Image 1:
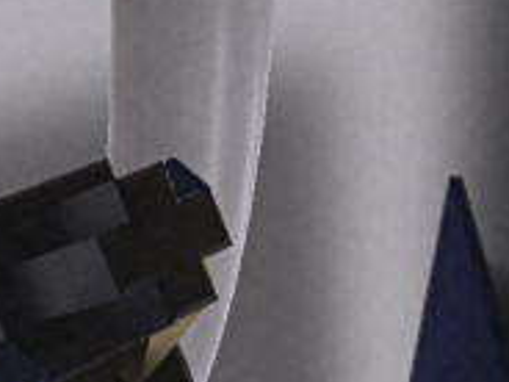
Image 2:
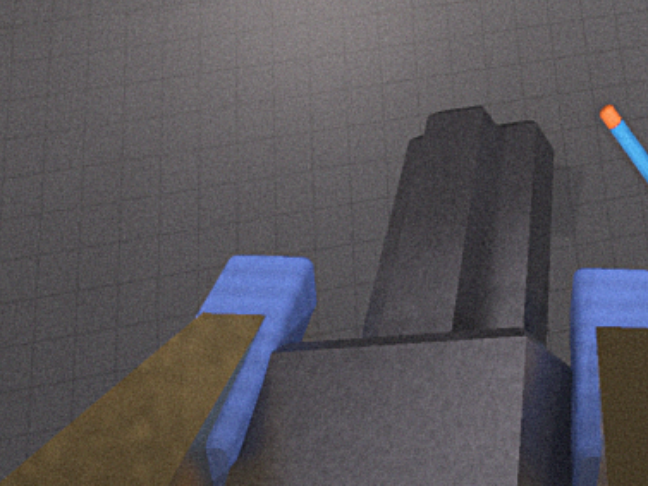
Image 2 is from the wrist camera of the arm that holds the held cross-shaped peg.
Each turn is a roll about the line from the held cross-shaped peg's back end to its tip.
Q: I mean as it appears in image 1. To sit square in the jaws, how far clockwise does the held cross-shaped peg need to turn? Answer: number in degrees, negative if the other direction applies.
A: -20
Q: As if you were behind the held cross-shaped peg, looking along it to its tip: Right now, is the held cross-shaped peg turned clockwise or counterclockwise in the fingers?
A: Counterclockwise
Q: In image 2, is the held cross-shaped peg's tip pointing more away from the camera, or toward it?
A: Away
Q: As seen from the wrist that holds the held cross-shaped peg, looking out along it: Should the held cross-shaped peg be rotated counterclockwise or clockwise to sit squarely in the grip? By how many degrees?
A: Clockwise, 20 degrees
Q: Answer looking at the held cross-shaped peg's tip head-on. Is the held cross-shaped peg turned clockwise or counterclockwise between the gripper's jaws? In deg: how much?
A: Clockwise, 20 degrees
